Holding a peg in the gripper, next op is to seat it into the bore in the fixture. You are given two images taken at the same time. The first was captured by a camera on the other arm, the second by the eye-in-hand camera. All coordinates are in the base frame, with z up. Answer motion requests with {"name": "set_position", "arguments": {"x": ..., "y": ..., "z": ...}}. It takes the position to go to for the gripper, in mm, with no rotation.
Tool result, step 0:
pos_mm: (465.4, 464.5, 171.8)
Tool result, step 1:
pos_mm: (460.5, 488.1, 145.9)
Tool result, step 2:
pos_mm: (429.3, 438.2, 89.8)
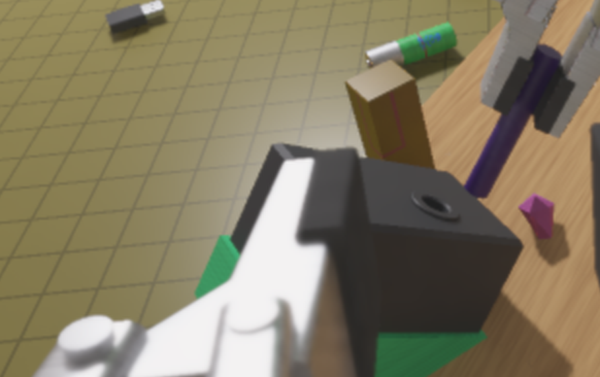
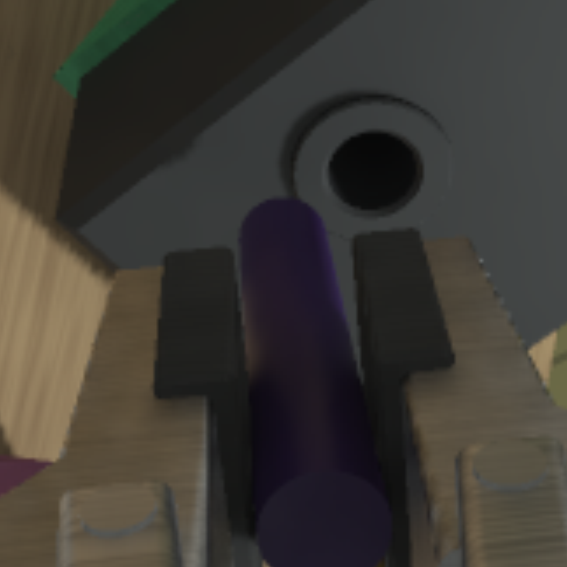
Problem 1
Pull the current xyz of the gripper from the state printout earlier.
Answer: (429.3, 438.2, 89.8)
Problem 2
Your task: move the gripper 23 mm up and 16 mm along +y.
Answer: {"name": "set_position", "arguments": {"x": 429.3, "y": 454.2, "z": 112.8}}
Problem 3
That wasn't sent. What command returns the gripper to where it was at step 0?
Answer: {"name": "set_position", "arguments": {"x": 465.4, "y": 464.5, "z": 171.8}}
